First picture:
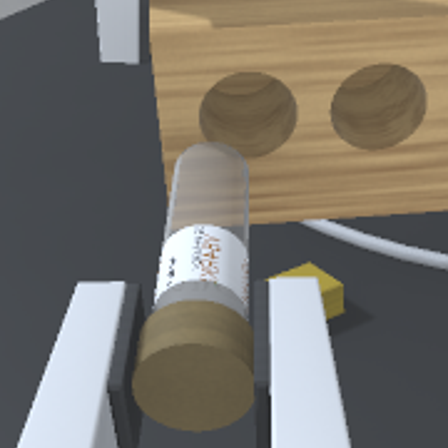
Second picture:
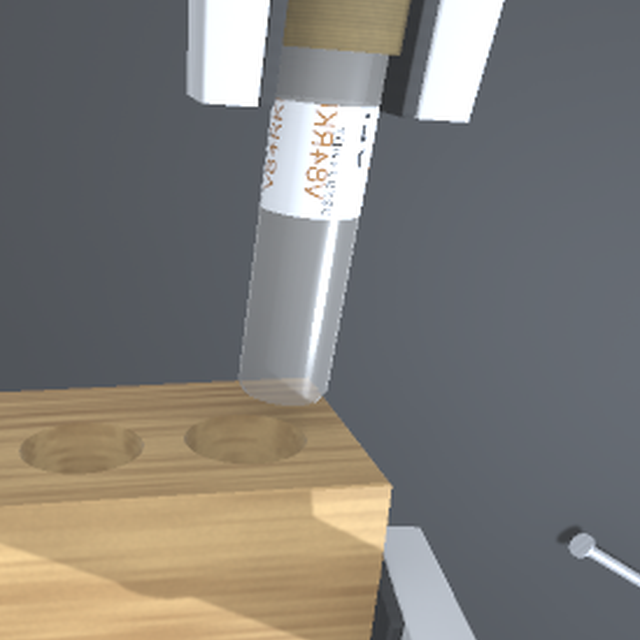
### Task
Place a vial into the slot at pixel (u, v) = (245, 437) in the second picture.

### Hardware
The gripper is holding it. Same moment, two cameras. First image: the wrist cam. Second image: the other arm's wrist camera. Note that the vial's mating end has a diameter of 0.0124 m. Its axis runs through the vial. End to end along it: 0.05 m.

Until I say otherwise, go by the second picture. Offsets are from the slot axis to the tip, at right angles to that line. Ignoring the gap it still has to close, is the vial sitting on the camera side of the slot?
No

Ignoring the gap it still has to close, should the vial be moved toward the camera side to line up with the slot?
Yes

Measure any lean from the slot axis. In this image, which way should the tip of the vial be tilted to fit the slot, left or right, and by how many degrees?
Right, 5 degrees

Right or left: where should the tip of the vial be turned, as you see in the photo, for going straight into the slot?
right

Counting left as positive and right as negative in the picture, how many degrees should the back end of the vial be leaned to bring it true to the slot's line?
5°

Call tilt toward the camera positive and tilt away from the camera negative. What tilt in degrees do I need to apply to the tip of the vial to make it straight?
+2°

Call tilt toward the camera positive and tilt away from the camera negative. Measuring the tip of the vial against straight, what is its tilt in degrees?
-2°

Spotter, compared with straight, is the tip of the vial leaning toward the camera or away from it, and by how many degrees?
Away from the camera, 2°

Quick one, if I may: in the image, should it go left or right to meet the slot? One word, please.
left
